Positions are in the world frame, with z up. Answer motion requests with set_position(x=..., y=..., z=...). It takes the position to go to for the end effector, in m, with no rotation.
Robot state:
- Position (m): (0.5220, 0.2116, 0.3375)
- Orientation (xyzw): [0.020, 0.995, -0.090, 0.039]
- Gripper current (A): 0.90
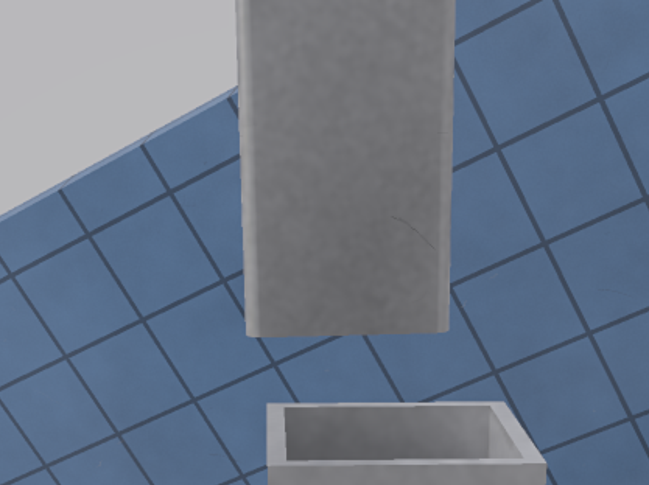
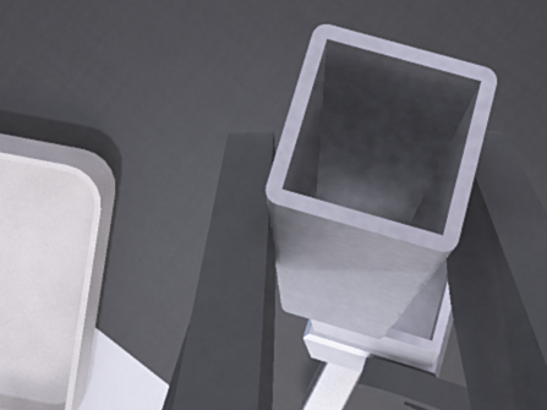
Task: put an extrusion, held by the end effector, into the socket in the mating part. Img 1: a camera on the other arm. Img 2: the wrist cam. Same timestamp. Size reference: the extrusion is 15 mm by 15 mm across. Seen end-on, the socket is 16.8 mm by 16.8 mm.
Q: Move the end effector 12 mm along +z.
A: set_position(x=0.5220, y=0.2116, z=0.3495)
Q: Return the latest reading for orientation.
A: [0.020, 0.995, -0.090, 0.039]
